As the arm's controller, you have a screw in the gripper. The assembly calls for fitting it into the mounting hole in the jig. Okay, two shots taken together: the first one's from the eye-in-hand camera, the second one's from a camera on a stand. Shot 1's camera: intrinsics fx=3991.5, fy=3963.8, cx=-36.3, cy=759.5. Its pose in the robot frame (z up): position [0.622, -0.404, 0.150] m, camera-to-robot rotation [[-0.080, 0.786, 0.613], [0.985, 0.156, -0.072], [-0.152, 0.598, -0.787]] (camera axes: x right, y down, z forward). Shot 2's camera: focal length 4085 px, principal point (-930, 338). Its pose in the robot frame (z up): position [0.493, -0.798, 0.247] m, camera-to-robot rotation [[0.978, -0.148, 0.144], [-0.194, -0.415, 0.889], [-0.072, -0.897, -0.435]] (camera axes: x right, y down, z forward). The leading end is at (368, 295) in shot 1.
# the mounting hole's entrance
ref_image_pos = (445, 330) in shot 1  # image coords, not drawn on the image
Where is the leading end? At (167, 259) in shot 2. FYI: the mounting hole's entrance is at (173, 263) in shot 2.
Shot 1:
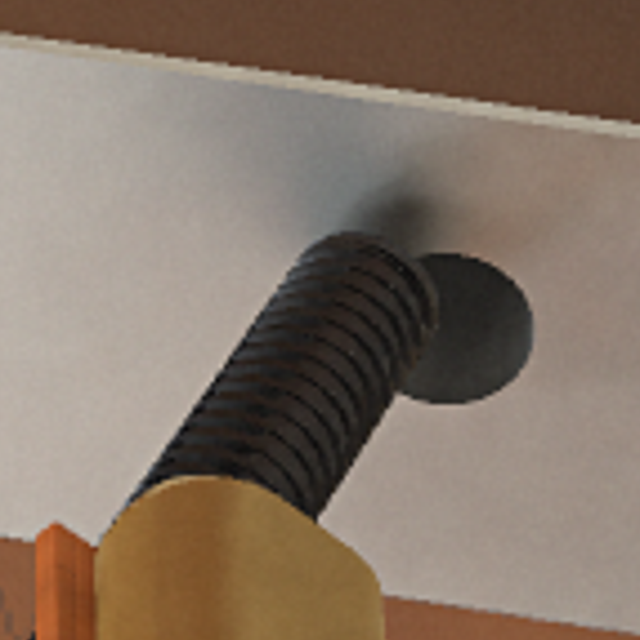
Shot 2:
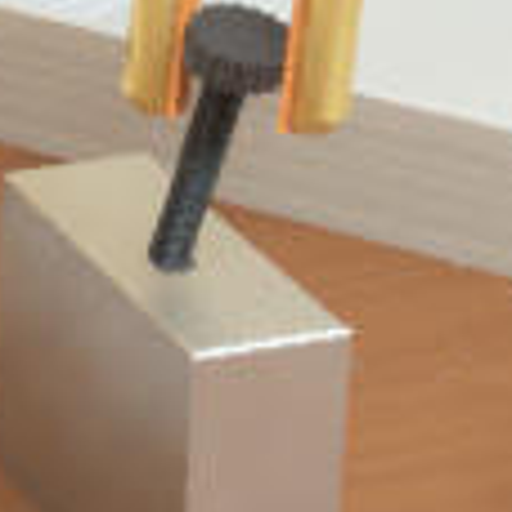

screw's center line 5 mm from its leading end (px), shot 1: (309, 383)
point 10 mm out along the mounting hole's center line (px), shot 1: (426, 502)
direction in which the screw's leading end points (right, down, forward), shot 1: [0.42, -0.61, 0.67]
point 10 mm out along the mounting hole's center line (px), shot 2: (177, 185)
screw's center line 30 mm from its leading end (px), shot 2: (237, 50)
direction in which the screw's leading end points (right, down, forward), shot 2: [-0.08, 0.76, 0.64]
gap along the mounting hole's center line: 2.0 mm
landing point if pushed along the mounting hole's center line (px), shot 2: (166, 275)
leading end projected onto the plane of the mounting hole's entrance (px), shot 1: (372, 264)
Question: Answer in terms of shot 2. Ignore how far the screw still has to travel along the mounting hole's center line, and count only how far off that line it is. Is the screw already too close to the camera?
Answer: Yes
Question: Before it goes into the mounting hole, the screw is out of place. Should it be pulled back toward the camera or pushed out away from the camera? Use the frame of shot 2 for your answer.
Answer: Pushed out
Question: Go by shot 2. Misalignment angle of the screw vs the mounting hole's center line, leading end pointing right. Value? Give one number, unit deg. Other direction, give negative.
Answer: -12
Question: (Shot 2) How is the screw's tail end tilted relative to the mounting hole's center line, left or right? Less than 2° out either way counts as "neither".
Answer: right
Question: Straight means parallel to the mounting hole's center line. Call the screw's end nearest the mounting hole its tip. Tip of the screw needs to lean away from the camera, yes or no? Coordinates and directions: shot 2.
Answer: No
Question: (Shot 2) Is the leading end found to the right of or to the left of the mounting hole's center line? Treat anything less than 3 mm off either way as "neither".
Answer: neither
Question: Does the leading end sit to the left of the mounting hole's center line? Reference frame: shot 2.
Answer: yes
